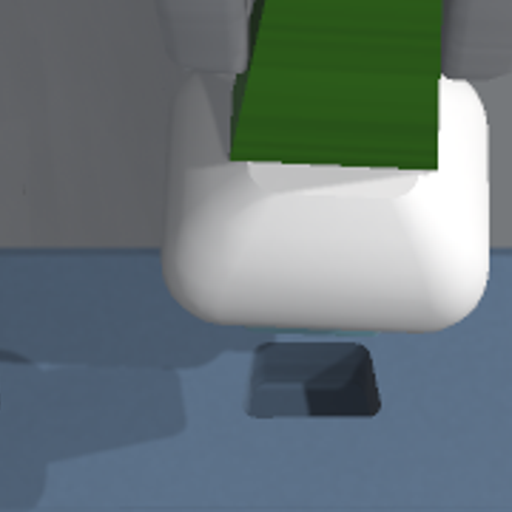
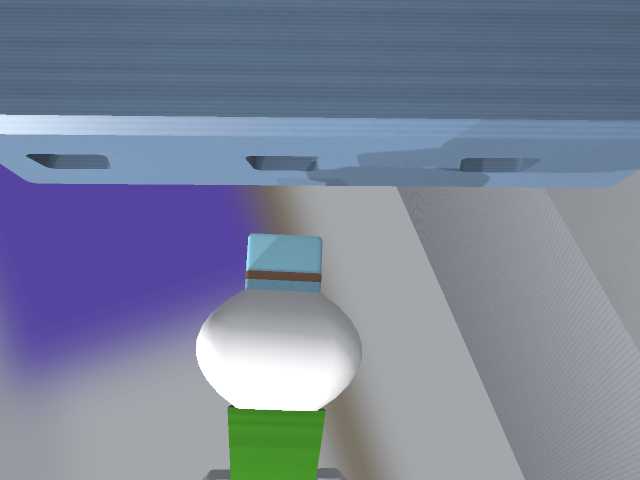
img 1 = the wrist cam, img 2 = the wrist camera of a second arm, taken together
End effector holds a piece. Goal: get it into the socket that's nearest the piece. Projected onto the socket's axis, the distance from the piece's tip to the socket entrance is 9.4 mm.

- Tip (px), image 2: (285, 238)
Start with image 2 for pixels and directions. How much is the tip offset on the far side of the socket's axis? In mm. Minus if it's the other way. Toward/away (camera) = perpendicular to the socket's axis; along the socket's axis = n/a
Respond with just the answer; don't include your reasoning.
1.4
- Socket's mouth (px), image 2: (285, 163)
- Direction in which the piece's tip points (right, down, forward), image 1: [-0.06, 0.30, 0.95]
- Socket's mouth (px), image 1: (311, 380)
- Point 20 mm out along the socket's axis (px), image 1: (318, 242)
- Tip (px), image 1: (312, 301)
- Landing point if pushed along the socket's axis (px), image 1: (309, 361)
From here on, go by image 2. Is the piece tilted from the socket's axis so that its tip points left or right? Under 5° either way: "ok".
ok
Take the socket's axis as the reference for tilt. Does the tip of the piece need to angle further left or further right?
Further left
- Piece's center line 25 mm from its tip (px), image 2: (275, 446)
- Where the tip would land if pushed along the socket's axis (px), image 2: (286, 167)
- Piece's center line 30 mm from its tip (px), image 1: (347, 30)
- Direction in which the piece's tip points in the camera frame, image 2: [0.04, -0.98, 0.20]
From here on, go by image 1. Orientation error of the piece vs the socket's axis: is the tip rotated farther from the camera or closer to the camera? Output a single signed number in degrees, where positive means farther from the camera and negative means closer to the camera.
0
